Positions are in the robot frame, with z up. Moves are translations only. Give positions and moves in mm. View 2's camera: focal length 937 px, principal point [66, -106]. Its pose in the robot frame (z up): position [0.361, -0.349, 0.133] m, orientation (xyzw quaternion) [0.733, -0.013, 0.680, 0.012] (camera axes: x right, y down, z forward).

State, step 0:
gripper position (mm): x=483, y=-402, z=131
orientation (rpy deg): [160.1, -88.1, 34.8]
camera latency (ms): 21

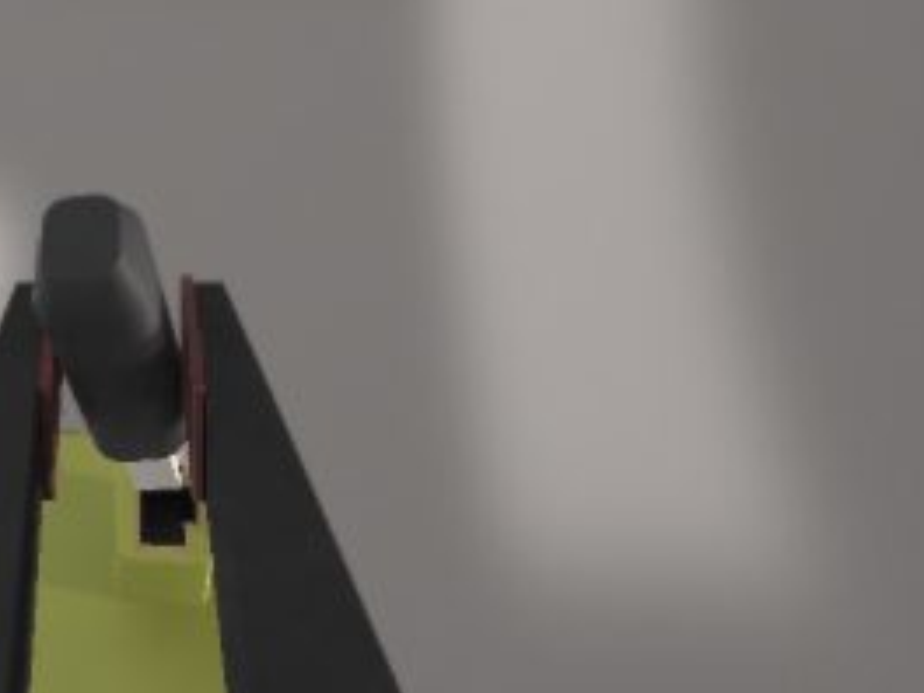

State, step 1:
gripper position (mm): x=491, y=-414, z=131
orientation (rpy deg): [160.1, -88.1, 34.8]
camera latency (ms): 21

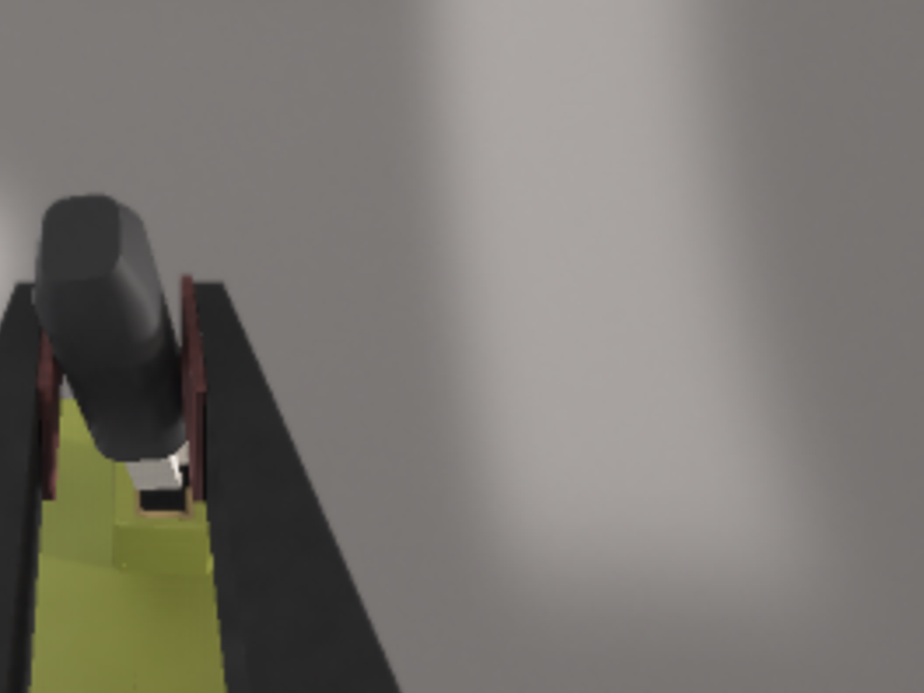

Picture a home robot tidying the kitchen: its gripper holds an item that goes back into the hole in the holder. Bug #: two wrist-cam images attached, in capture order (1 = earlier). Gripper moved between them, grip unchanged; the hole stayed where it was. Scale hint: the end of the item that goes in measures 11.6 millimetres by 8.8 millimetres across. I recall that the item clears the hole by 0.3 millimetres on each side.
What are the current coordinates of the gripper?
x=491, y=-414, z=131
